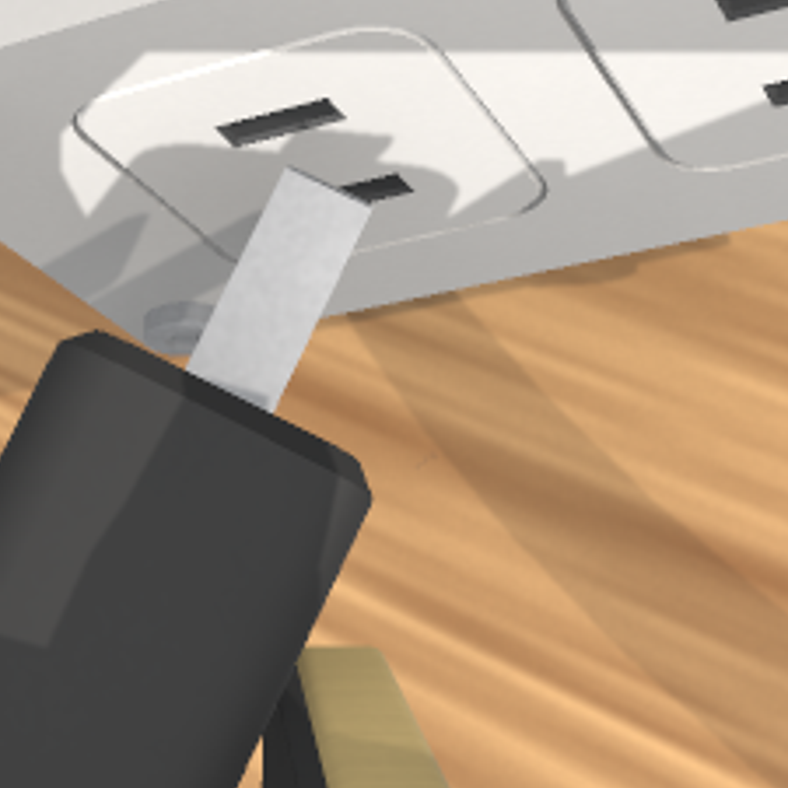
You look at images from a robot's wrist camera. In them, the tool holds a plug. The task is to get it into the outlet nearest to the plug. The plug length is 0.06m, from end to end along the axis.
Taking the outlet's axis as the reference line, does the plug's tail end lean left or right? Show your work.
Tip at x=322, y=204
30 mm back along its center line: x=129, y=598
If it were straight, that would be at x=353, y=634
The difference has a component of 226.6 px left
At about 15.47 px/mm, that's 226.6 / 15.47 = 14.6 mm
Its tail end leans asin(14.6 / 30) = 29° that way, so its tip points right
So: Left
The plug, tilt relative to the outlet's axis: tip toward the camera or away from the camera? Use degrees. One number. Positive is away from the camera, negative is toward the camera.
-11
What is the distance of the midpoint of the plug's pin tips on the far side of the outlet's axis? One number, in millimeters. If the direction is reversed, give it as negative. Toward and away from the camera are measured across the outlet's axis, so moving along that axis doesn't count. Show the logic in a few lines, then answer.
Tip at x=322, y=204, outlet at x=317, y=160
Gap along the axis ≈ 3.1 mm
Pushed straight in, it lands at x=319, y=165
Its miss has a component of 5.0 px away from the camera
Scale that way ≈ 6.46 px/mm
Offset = 5.0 / 6.46 = 0.8 mm
So: 0.8
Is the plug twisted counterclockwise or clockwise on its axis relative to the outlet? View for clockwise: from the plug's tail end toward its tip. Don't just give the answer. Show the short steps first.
Across its tip, its midline runs from x=281, y=185 to x=364, y=224
Matched to the outlet, that would run from x=285, y=192 to x=360, y=217
So it's rolled about 30° clockwise
So: Clockwise
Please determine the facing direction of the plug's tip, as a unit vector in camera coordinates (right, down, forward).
[0.46, -0.87, 0.17]
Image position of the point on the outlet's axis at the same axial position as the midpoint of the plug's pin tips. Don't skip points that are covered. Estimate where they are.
x=320, y=200
